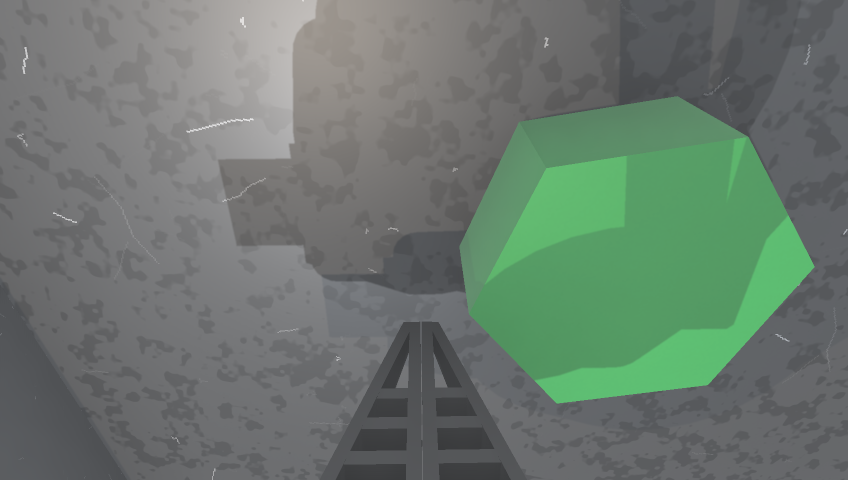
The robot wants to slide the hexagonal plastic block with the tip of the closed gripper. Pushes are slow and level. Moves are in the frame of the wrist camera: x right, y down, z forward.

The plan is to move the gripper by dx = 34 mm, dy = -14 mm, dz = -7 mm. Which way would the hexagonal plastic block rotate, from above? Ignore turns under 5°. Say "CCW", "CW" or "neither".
neither

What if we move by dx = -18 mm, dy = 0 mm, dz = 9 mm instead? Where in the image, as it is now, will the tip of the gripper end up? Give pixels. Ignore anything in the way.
(354, 324)

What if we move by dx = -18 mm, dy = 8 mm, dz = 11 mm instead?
(356, 353)
